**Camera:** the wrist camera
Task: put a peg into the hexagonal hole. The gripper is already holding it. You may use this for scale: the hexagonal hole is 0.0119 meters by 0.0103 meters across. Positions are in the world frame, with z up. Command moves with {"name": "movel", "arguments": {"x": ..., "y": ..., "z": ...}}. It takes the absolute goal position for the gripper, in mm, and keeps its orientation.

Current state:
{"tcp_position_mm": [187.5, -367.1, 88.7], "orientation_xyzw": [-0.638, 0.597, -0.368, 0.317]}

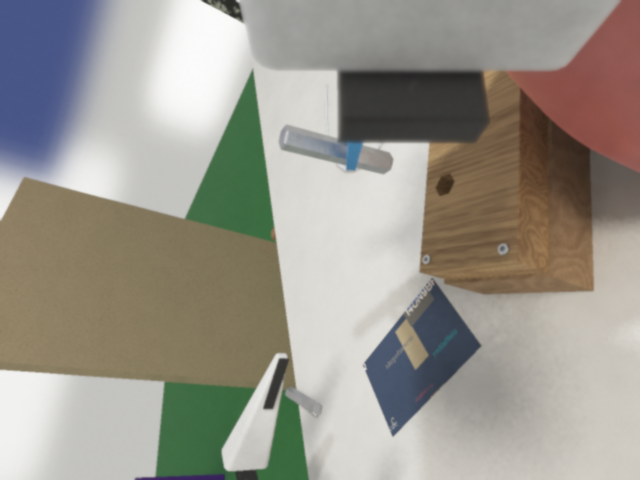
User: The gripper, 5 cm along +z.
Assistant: {"name": "movel", "arguments": {"x": 187.5, "y": -367.1, "z": 138.7}}
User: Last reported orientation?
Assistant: [-0.638, 0.597, -0.368, 0.317]
